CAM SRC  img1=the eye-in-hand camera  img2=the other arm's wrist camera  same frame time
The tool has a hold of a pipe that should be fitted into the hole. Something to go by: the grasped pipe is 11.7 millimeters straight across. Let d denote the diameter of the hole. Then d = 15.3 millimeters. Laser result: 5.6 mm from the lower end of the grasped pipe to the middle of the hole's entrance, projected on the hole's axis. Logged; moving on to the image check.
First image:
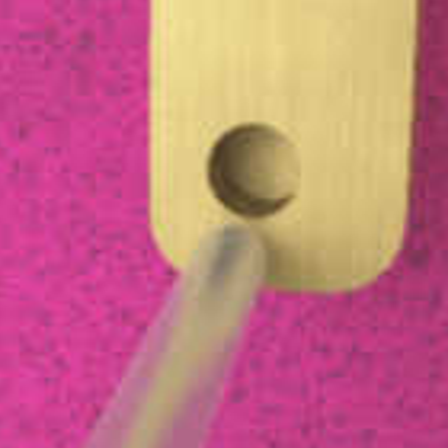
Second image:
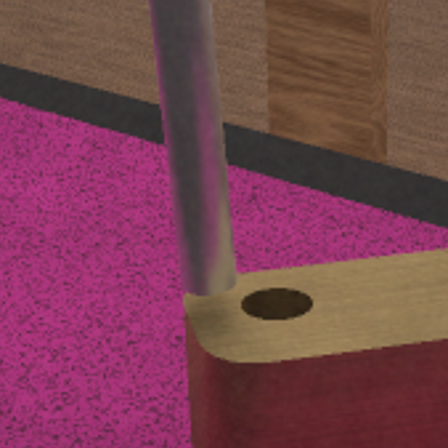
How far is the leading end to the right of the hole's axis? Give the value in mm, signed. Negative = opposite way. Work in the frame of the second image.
-14

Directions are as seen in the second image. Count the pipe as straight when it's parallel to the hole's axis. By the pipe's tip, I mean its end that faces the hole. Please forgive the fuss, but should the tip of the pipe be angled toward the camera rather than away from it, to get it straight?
Yes

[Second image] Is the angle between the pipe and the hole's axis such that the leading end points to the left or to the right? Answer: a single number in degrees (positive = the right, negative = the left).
3

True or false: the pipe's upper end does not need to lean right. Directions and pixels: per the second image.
false
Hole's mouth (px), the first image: (253, 171)
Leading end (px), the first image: (230, 261)
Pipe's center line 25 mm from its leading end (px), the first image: (210, 304)
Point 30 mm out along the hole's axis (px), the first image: (224, 198)
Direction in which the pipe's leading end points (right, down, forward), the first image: [0.06, -0.30, 0.95]
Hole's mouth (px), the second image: (276, 303)
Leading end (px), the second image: (209, 282)
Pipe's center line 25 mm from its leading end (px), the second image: (197, 171)
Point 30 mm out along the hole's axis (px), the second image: (273, 169)
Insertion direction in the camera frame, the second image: [0.02, 0.88, 0.47]
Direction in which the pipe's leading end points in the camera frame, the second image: [0.07, 0.85, 0.51]
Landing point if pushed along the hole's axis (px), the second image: (210, 306)
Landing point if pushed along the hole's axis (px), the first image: (235, 255)

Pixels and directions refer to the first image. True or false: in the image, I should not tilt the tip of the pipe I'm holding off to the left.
True

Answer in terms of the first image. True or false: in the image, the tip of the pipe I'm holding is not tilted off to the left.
False
